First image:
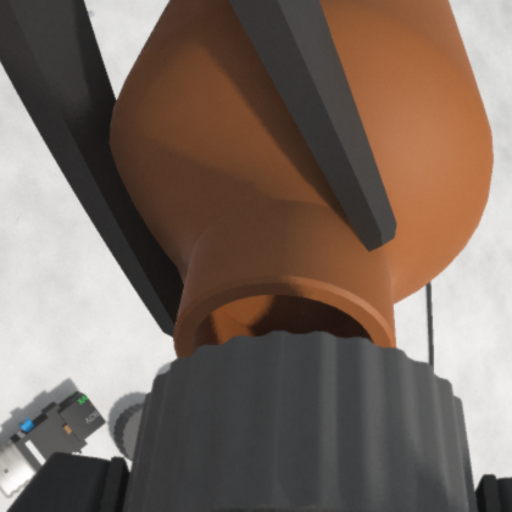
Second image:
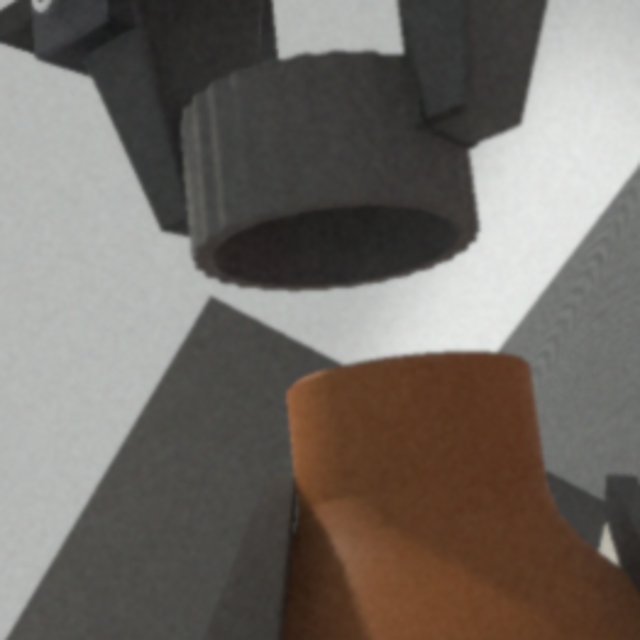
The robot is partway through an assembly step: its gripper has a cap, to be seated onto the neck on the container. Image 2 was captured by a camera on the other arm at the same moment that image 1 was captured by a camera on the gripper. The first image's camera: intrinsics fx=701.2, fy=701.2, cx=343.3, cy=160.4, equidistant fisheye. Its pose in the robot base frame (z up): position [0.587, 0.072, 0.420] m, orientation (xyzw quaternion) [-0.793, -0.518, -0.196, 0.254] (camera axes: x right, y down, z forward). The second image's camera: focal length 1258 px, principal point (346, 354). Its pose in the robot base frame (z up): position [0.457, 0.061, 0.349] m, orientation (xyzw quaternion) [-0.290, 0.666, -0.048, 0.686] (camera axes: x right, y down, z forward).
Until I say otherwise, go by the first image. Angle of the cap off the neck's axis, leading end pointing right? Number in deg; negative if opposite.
-0.7
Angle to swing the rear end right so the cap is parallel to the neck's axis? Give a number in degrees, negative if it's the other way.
-0.7
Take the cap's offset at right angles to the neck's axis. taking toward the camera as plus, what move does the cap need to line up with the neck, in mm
-7.9 mm
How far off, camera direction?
7.9 mm too close to the camera.
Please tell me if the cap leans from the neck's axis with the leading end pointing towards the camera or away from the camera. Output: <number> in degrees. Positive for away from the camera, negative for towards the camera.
-0.7
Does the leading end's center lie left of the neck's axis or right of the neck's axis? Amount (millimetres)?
3.2 mm right
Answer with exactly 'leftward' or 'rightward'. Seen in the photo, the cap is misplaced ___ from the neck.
rightward
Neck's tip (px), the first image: (283, 357)
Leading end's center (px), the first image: (303, 431)
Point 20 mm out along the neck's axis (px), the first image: (274, 478)
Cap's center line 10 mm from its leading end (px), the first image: (301, 505)
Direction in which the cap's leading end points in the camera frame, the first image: [-0.01, -0.59, 0.81]
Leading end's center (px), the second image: (336, 249)
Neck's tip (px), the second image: (407, 377)
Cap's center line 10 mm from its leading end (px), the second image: (328, 179)
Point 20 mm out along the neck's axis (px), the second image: (391, 234)
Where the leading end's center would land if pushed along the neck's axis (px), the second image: (350, 378)
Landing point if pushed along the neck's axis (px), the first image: (308, 323)
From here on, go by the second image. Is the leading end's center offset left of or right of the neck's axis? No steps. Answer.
Left
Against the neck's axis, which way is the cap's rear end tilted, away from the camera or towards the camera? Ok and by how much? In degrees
1.0 degrees away
